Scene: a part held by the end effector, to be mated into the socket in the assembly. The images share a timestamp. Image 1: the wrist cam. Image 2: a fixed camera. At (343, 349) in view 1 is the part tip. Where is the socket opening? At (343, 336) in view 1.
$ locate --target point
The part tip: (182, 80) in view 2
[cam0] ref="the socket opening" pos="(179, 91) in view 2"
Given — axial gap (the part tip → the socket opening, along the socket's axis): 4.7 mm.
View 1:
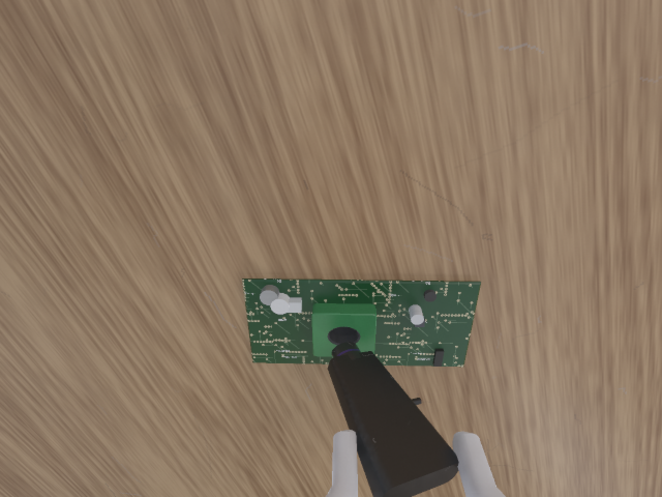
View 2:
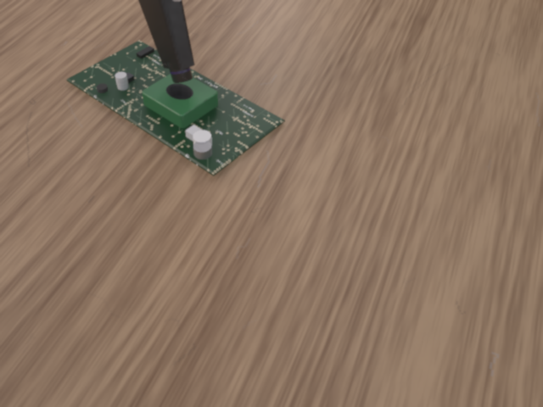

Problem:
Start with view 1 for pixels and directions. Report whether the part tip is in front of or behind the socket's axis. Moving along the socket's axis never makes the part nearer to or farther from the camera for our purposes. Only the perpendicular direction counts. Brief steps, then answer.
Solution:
View 1: tip at (343, 349), socket at (343, 336)
View 2: tip at (182, 80), socket at (179, 91)
Let g be the gap along the axis, d the offset away from view 1's camera, and s the offset to the right in view 1
s ≈ 0.0 mm
In view 1 it looks 5.1 mm out along the axis: 0.65 g + 0.76 d = 5.1
In view 2 it looks 2.0 mm across the axis (right is positive): 0.76 d - 0.64 s = 2.0
Solving: g = 4.8 mm, d = 2.6 mm
Answer: behind
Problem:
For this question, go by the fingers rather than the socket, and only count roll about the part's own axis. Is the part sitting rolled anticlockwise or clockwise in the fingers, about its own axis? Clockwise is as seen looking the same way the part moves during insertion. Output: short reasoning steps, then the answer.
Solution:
Across its tip, its midline runs from (331, 351) to (355, 347)
Square in the fingers, that would run from (331, 353) to (356, 344)
So it's rolled about 16° clockwise
Answer: clockwise
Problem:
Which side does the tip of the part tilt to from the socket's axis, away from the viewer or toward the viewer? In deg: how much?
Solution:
9° toward
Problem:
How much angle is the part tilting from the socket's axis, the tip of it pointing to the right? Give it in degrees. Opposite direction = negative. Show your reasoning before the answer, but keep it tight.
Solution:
Tip at (343, 349)
50 mm back along its center line: (410, 465)
If it were straight, that would be at (344, 465)
The difference has a component of 68.9 px to the right
At about 3.27 px/mm, that's 68.9 / 3.27 = 21.1 mm
Its tail end leans asin(21.1 / 50) = 25° that way, so its tip points to the left
Answer: -25
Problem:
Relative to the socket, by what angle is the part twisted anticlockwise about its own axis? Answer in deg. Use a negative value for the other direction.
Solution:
-14
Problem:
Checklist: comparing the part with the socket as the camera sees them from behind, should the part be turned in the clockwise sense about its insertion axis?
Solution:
No
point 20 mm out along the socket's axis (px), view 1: (343, 372)
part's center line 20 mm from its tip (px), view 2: (169, 35)
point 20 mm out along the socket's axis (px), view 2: (174, 52)
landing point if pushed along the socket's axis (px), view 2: (183, 88)
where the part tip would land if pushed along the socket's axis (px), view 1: (343, 341)
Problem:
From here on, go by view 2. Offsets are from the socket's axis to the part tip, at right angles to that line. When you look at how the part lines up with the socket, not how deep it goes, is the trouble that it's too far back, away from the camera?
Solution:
Yes
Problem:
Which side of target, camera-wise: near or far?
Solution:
Far.
